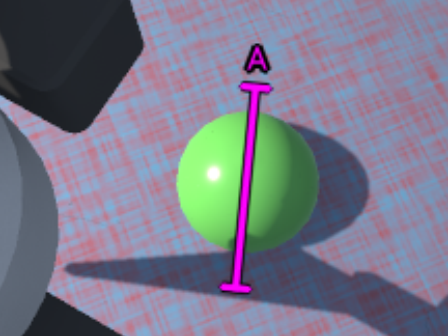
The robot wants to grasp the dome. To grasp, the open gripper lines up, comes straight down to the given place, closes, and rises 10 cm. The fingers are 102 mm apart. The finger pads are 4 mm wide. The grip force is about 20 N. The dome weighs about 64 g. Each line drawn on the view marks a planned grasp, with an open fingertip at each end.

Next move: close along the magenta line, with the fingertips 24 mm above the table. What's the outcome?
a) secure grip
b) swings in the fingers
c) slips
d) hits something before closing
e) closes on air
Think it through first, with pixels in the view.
Open fingertips: [235, 288] and [255, 87]
Way in: clear.
The fingers overlap it by 13 mm from their tips.
They meet a corner or a slope.
That's too steep for friction to hold.
Answer: c
